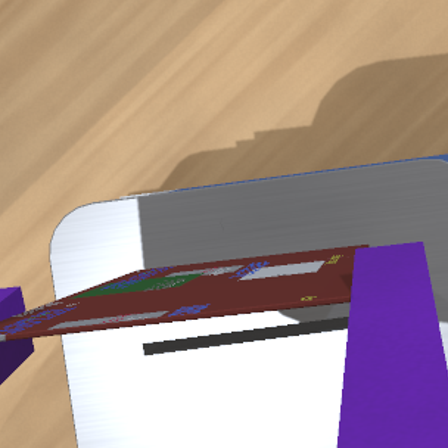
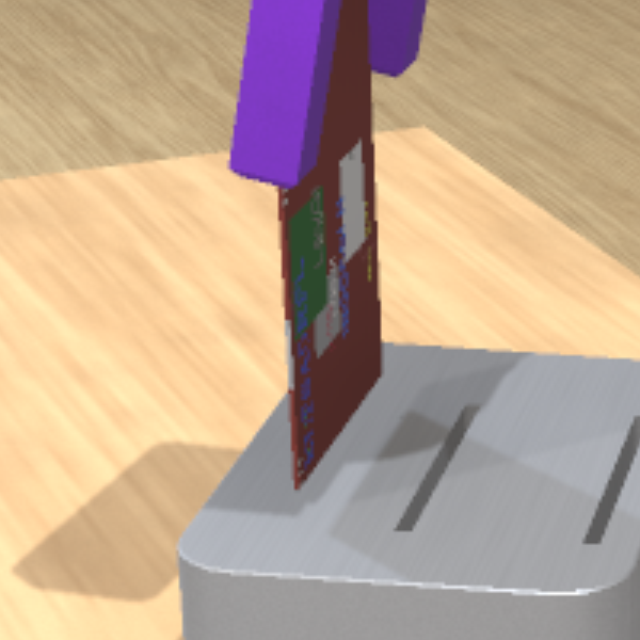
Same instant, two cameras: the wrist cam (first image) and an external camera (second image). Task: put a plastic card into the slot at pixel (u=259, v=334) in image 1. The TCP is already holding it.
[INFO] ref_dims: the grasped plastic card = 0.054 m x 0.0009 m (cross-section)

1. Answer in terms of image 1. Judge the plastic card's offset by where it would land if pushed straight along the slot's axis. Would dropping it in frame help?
Yes
